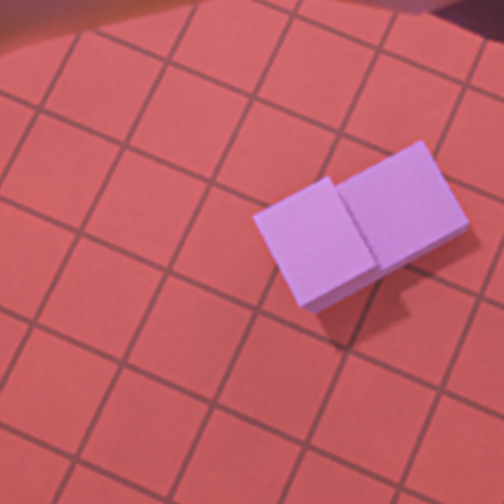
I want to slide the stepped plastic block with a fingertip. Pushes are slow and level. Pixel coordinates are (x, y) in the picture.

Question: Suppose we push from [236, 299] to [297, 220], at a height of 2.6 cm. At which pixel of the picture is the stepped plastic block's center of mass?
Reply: [352, 232]

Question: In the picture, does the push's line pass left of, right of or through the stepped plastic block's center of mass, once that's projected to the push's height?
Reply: Left of it

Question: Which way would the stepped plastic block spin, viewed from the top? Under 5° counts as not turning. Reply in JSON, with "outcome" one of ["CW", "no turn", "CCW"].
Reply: {"outcome": "CW"}
